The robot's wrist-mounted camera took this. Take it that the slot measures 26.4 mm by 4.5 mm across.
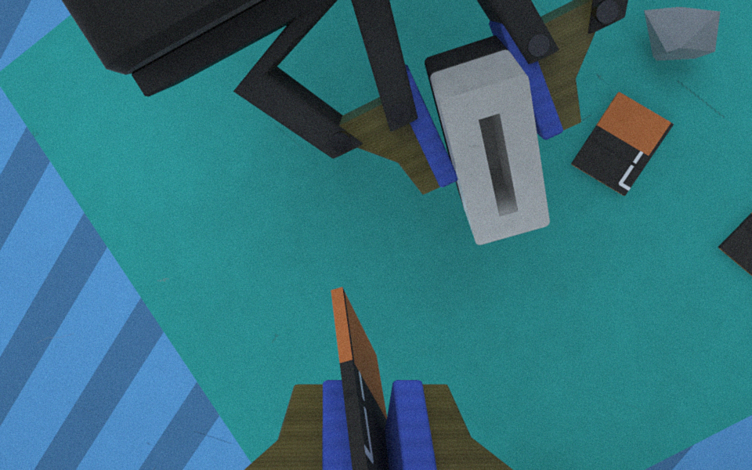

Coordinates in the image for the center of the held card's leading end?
(355, 324)

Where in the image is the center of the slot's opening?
(499, 168)

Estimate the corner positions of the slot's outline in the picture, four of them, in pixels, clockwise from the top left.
(478, 119), (499, 113), (518, 211), (499, 216)

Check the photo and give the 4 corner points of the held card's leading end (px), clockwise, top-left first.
(330, 289), (342, 286), (376, 354), (366, 356)

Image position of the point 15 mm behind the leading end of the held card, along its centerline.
(366, 396)

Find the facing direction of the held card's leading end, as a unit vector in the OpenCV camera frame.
[-0.15, -0.72, 0.68]

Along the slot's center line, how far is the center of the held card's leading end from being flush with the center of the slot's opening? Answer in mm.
31.7 mm

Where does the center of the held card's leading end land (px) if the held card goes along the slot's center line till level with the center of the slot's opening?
(348, 224)

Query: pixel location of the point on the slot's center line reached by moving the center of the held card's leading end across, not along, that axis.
(543, 261)

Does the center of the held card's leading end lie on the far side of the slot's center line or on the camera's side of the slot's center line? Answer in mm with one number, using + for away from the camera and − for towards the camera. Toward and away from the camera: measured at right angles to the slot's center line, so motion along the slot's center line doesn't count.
+4.6

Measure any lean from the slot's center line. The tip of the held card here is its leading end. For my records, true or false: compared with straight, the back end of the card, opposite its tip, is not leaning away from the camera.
False

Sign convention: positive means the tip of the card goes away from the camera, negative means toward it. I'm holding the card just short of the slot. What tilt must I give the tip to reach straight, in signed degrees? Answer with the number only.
10

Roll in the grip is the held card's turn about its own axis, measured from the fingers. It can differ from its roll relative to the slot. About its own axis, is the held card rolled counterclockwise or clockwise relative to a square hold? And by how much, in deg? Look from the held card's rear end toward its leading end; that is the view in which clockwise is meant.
counterclockwise, 20 degrees
